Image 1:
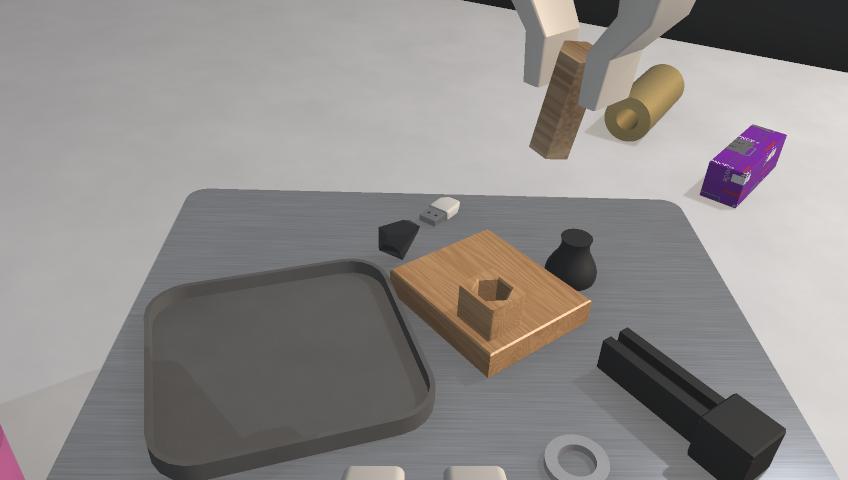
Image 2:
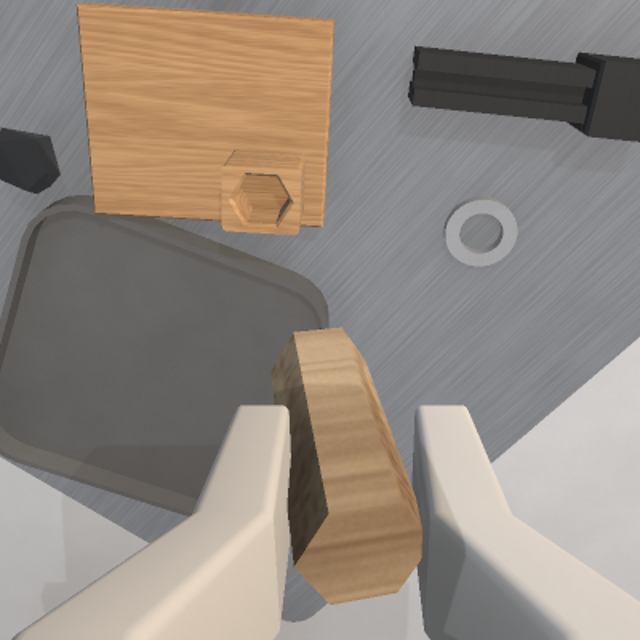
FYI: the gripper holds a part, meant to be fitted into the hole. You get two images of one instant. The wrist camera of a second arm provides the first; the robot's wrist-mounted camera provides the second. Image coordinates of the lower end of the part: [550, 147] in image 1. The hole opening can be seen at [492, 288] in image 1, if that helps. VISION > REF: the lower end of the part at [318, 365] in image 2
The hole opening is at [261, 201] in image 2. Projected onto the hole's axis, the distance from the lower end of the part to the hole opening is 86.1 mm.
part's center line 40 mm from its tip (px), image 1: [582, 55]
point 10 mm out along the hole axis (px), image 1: [494, 272]
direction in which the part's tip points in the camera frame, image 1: [-0.16, 0.72, 0.67]
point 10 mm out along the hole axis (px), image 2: [256, 212]
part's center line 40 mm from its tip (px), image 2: [362, 544]
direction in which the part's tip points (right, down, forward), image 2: [-0.19, -0.34, 0.92]
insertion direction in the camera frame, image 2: [0.00, -0.35, 0.94]
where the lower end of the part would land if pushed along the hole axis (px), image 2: [332, 206]
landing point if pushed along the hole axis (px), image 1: [524, 314]
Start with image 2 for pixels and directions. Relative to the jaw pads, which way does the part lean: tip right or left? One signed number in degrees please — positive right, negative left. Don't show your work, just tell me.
-11
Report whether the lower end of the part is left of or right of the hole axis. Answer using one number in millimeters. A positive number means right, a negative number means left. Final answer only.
22.4
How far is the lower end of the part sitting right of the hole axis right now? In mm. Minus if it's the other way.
22.4
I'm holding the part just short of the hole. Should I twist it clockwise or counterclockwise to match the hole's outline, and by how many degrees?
Clockwise, 4 degrees.
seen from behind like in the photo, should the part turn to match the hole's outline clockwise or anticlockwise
clockwise
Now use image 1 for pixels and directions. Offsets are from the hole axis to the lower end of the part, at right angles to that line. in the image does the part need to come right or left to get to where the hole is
left
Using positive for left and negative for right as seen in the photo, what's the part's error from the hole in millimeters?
-16.6 mm
